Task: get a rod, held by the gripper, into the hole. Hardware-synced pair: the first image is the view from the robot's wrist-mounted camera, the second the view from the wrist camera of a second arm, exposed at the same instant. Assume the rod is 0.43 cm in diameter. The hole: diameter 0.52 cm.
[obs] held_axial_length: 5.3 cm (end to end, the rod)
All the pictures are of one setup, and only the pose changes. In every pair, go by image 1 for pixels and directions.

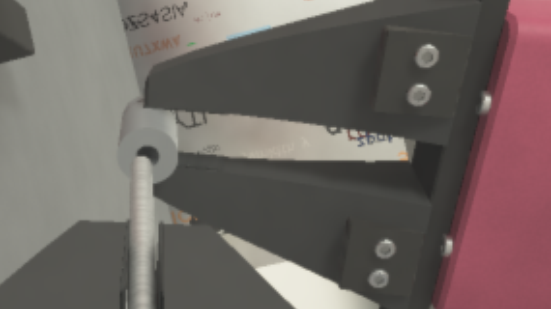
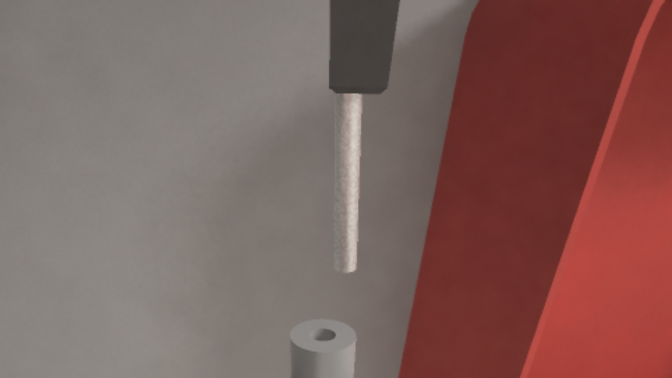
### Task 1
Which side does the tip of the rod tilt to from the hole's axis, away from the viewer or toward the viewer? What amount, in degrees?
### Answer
Toward, 2 degrees
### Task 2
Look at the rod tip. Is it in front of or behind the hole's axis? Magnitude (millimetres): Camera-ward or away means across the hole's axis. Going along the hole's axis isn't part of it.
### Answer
In front, 3.9 mm
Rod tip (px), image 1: (141, 166)
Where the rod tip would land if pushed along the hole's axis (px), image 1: (142, 139)

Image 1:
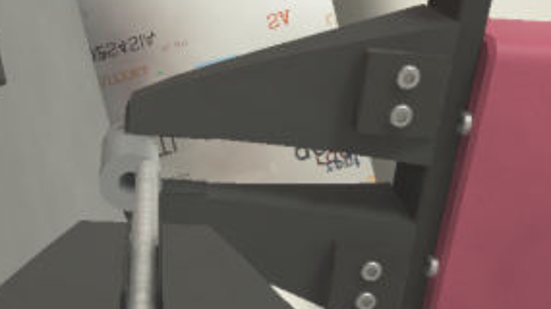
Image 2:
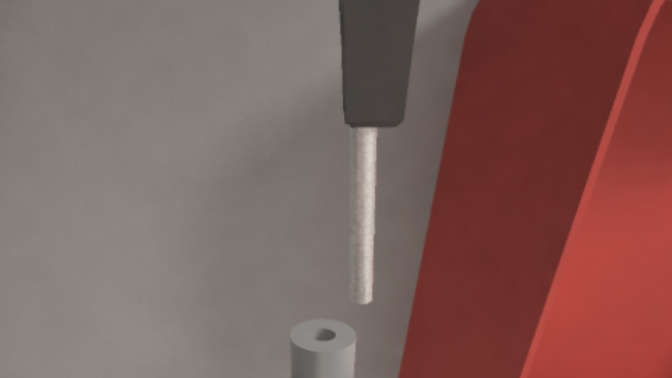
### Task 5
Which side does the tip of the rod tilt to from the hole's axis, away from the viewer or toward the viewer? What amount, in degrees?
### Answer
Toward, 2 degrees
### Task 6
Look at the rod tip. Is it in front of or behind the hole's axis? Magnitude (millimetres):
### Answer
In front, 6.6 mm
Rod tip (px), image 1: (147, 170)
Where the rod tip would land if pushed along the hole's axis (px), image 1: (145, 153)

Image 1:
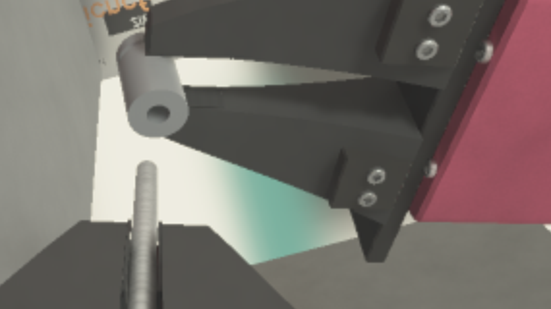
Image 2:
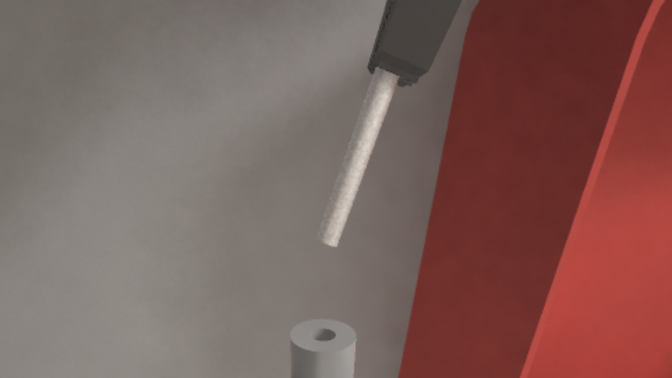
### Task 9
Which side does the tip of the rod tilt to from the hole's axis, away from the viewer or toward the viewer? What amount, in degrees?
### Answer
Away, 21 degrees
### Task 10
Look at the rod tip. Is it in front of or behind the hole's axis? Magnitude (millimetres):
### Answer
In front, 1.4 mm
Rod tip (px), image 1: (147, 170)
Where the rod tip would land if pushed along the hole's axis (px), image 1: (135, 114)
